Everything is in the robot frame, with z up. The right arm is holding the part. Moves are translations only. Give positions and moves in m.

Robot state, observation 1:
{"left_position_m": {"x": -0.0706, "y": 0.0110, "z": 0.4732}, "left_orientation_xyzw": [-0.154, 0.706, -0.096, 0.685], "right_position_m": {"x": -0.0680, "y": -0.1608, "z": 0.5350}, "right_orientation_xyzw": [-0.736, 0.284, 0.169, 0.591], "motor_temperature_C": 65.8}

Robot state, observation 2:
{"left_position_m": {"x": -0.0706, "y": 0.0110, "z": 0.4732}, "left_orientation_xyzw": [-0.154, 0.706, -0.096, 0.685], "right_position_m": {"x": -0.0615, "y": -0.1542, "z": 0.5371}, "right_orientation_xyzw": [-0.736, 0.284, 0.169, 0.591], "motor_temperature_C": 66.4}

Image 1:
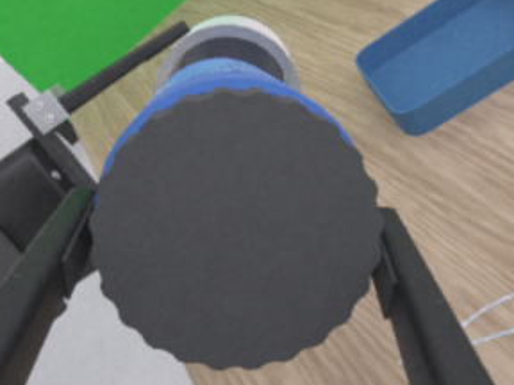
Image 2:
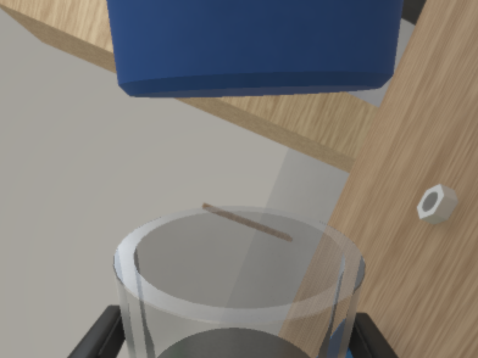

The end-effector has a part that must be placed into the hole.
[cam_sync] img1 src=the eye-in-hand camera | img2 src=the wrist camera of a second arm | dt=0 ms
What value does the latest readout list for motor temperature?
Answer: 66.4 C

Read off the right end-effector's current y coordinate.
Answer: -0.1542
